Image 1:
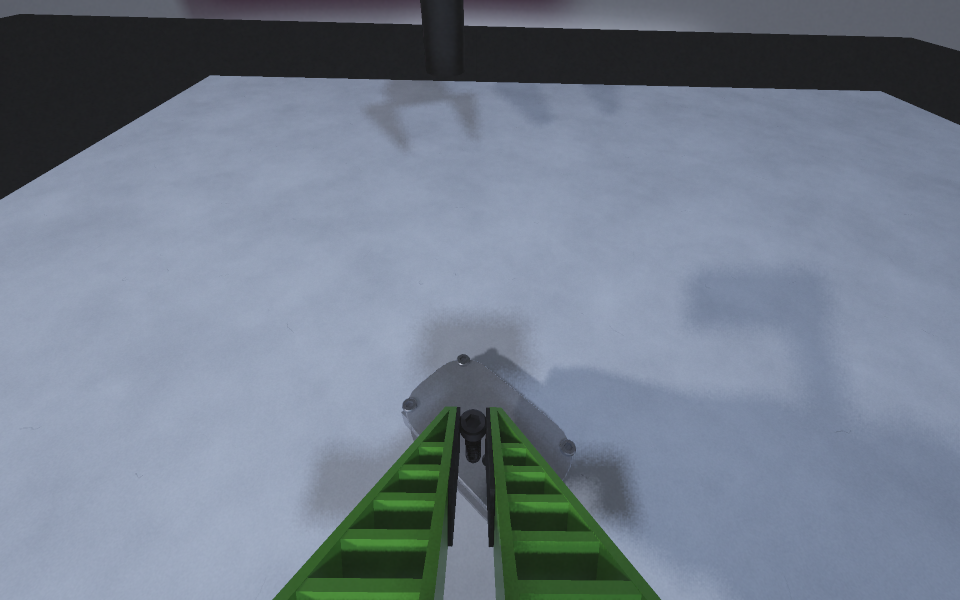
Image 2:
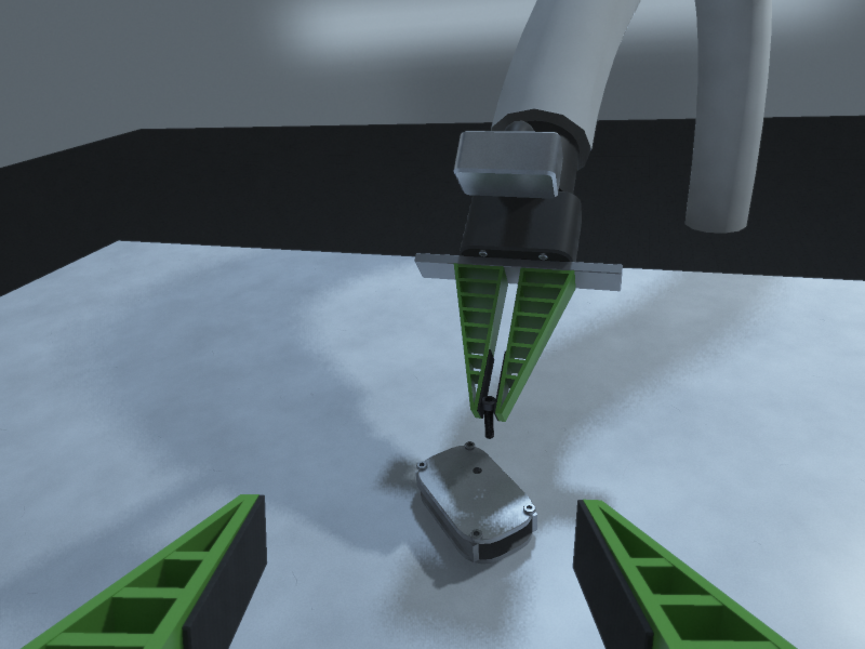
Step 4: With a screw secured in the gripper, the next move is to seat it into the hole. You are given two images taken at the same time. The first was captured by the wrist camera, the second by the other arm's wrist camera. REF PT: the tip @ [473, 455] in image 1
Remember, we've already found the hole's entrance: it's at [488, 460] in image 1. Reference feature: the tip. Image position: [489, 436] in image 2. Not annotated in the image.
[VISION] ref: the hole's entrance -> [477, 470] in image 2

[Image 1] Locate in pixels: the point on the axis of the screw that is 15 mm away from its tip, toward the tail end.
[473, 435]
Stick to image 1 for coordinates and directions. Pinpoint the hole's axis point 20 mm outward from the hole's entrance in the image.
[491, 437]
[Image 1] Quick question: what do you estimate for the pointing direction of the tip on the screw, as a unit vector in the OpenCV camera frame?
[-0.01, 0.70, 0.72]
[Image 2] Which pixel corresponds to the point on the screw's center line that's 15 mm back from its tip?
[488, 413]
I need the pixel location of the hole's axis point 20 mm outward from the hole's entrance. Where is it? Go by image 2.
[475, 441]
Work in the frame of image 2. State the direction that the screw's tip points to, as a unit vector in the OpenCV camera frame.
[0.06, 0.87, 0.49]
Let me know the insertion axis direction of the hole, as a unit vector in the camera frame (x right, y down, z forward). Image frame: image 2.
[0.07, 0.88, 0.47]
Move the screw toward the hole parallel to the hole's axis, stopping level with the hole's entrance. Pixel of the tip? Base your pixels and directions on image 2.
[490, 464]
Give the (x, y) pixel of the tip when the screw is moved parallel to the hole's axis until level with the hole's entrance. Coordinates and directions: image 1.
[472, 476]
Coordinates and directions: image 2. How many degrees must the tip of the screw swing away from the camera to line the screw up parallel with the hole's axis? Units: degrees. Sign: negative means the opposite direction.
-1
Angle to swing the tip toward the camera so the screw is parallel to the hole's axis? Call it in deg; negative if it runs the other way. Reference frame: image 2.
1
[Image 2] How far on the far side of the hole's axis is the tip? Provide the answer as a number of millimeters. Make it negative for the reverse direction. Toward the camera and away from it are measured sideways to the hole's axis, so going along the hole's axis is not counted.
4
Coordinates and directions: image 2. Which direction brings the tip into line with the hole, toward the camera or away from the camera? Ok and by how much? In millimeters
4 mm toward
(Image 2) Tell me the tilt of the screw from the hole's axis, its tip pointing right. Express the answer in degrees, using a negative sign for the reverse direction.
-1
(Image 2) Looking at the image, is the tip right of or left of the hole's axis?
right
